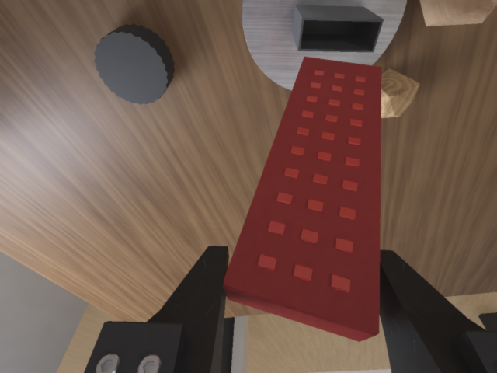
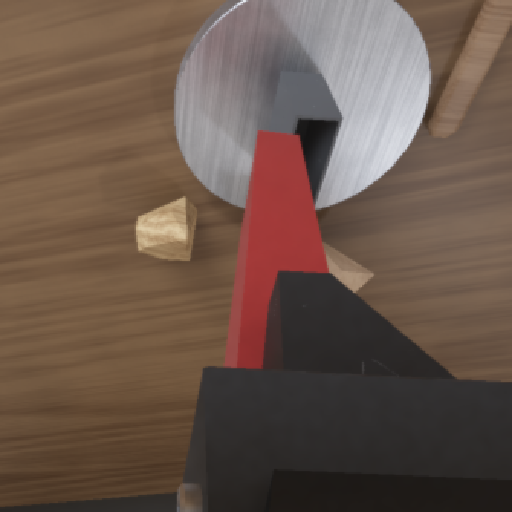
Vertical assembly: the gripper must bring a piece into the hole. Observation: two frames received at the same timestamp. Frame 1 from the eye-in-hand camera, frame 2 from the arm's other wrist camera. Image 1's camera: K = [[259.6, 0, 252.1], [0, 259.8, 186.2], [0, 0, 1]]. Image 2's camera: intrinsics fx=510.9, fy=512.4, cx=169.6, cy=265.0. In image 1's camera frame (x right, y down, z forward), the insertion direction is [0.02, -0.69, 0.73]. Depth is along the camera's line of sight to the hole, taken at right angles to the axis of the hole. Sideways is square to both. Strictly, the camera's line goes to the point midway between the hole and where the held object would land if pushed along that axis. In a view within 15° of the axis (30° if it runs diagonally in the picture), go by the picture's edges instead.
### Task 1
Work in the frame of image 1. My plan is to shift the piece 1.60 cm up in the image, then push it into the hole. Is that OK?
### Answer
No. Tilt the piece's rear end 16 degrees right and 10 degrees up in the image, pivoting on its tip. Then make that move, and slide it straight in.
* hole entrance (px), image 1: (339, 35)
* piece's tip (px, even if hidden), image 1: (338, 72)
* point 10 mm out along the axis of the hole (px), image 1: (343, 40)
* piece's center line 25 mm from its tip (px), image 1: (334, 97)
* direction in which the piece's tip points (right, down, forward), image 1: [0.29, -0.77, 0.57]
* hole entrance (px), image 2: (304, 170)
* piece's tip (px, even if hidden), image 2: (267, 190)
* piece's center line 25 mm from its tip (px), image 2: (267, 214)
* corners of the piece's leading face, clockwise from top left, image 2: (259, 131), (296, 136), (274, 242), (241, 237)
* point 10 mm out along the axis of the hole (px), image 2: (308, 185)
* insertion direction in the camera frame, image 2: [0.02, -0.69, 0.73]
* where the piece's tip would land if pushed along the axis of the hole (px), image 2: (263, 169)
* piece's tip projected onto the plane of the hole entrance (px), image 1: (333, 64)
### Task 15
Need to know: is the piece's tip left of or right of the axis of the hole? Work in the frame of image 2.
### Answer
left
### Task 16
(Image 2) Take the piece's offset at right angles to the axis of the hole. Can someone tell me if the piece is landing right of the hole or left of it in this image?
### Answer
It's landing left of it.
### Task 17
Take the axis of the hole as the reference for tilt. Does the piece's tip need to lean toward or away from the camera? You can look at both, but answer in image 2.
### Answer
It needs to lean toward the camera.
